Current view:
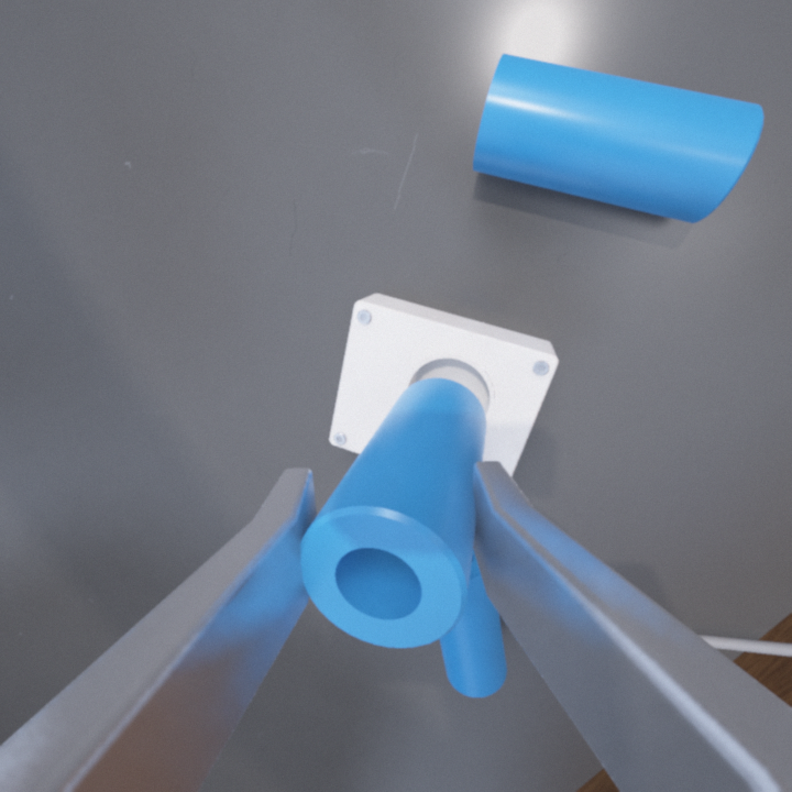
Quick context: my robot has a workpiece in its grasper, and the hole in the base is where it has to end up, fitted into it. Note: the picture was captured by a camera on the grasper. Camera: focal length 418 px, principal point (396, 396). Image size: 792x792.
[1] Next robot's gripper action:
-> It's lined up and straight, so guide it straight in.
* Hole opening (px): (447, 398)
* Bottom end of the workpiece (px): (438, 422)
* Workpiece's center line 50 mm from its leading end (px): (407, 504)
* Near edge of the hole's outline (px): (461, 360)
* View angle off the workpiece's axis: 25°
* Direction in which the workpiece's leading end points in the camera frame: [0.24, -0.34, 0.91]
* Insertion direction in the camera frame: [0.24, -0.35, 0.91]
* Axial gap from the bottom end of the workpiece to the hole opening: 24.8 mm
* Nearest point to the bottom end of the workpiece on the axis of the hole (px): (438, 423)
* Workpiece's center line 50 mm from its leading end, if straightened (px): (408, 505)
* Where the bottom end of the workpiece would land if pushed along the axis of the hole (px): (447, 398)
